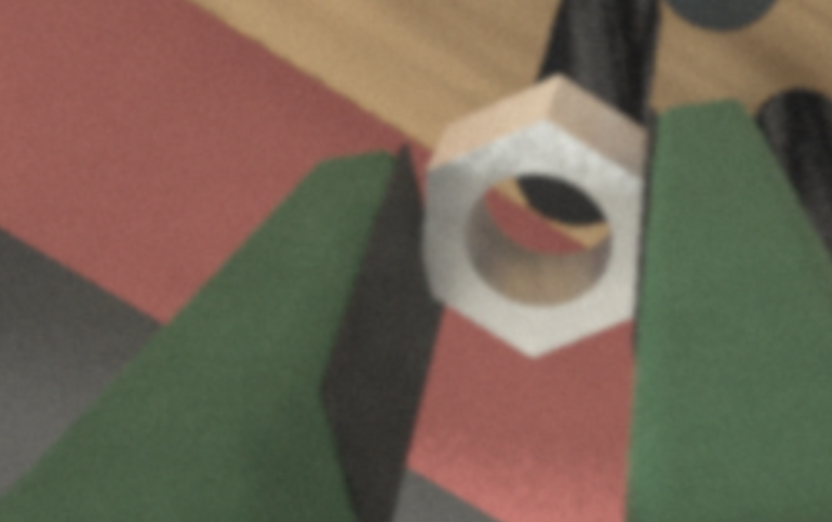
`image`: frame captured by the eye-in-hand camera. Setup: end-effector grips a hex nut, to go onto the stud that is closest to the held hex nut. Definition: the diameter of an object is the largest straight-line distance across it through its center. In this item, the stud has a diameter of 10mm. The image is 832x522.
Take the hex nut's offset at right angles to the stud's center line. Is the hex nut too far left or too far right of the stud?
left
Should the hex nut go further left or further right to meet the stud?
right
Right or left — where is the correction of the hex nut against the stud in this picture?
Right
